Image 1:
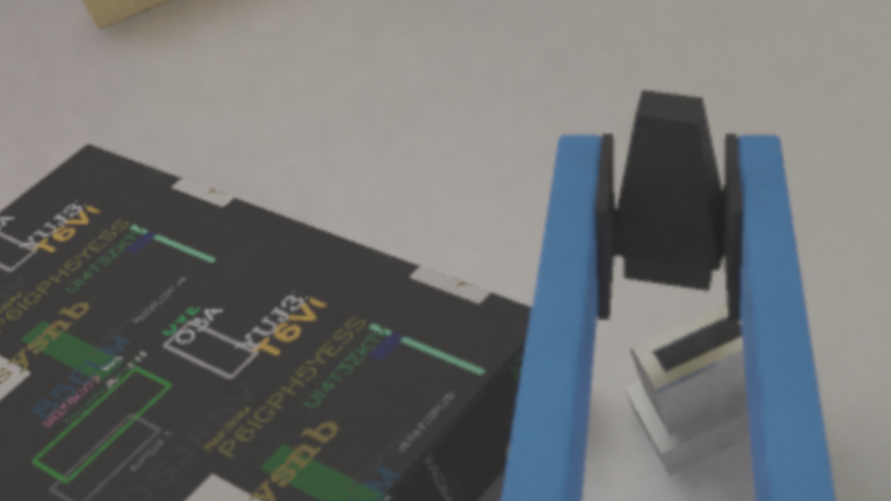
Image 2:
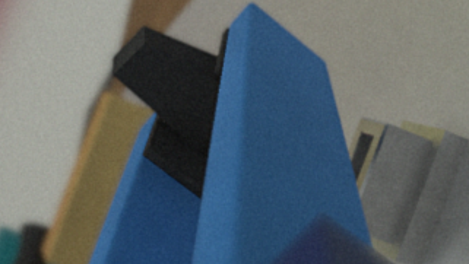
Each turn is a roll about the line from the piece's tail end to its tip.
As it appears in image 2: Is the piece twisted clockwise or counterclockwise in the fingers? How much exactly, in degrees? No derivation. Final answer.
Clockwise, 10°

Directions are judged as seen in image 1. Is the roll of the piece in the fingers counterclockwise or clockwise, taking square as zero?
Clockwise

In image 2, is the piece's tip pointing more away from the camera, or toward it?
Away
